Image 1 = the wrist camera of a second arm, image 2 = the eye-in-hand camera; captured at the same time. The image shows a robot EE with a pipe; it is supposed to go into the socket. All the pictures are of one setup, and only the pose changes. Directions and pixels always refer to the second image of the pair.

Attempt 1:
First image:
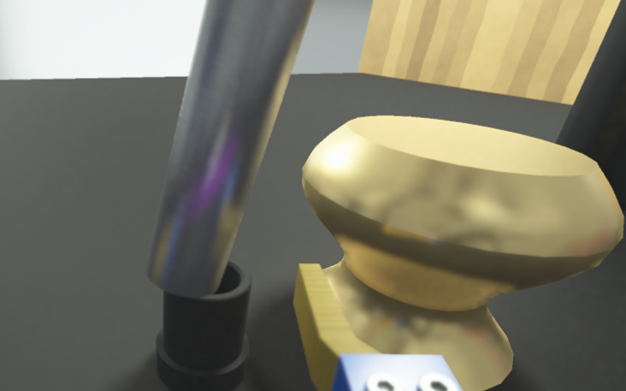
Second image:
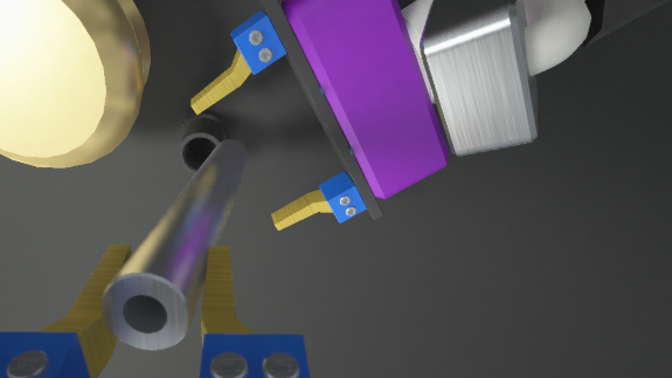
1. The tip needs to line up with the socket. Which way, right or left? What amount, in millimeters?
15.0 mm left

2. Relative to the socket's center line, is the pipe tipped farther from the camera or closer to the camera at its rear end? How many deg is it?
9° closer

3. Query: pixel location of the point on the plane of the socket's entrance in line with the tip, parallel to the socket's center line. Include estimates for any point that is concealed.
[231, 150]

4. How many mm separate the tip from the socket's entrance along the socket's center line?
8.5 mm

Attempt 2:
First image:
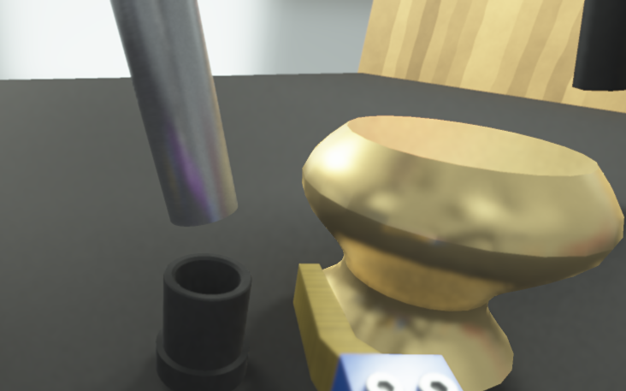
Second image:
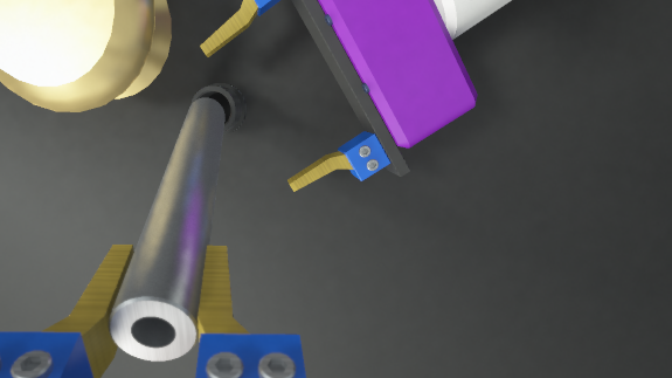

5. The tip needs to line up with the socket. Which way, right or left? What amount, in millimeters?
0.1 mm left

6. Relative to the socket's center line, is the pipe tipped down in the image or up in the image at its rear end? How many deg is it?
15° down

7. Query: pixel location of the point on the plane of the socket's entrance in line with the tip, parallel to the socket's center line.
[213, 115]

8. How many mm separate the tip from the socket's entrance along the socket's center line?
17.7 mm
